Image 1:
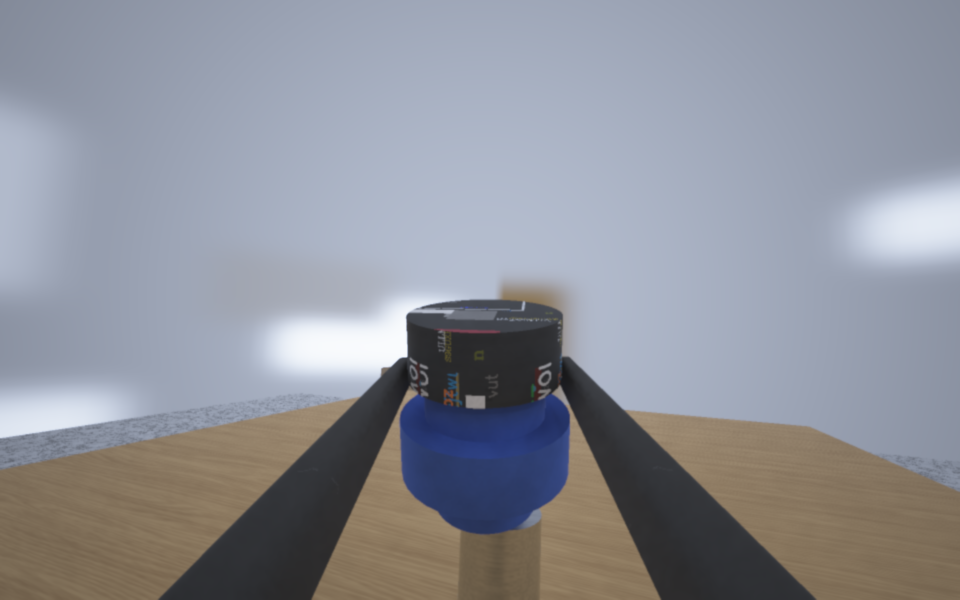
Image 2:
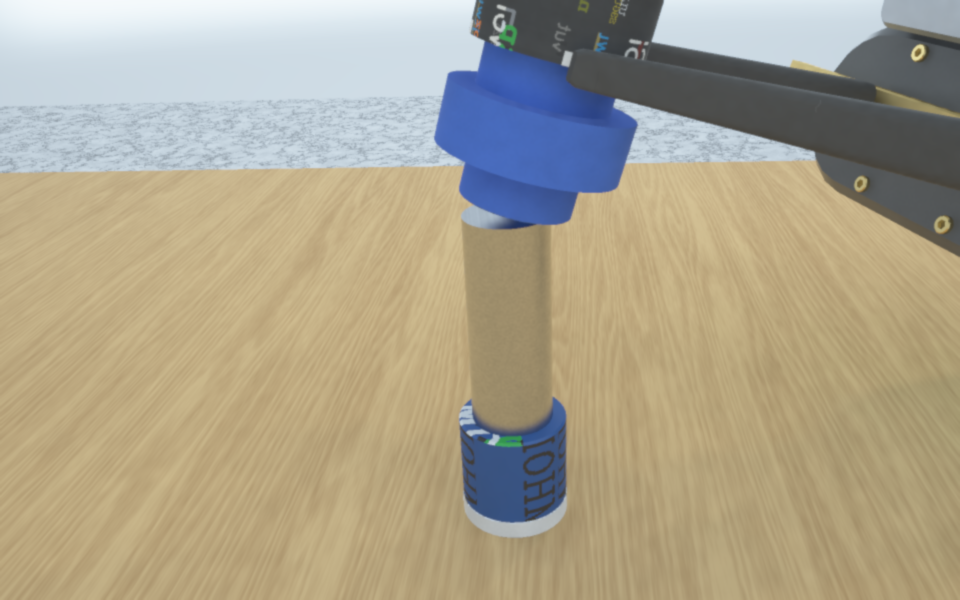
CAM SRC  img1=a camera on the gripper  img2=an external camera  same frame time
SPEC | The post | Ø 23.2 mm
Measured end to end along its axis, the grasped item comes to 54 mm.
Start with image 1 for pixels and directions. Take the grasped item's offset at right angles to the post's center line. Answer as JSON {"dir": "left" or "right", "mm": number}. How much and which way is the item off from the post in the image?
{"dir": "left", "mm": 4.7}
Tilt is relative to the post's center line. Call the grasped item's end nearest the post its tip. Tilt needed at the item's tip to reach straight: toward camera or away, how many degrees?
Toward, 16.0°
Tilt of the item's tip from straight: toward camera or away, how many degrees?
Away, 16.0°
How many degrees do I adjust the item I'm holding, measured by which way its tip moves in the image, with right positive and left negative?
-1.7°
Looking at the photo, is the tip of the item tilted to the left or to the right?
To the right.
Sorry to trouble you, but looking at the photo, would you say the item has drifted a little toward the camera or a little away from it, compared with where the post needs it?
toward
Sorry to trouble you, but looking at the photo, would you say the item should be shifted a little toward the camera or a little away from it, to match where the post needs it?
away
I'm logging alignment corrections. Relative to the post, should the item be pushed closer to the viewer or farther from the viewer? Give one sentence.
It should be pushed farther from the viewer.
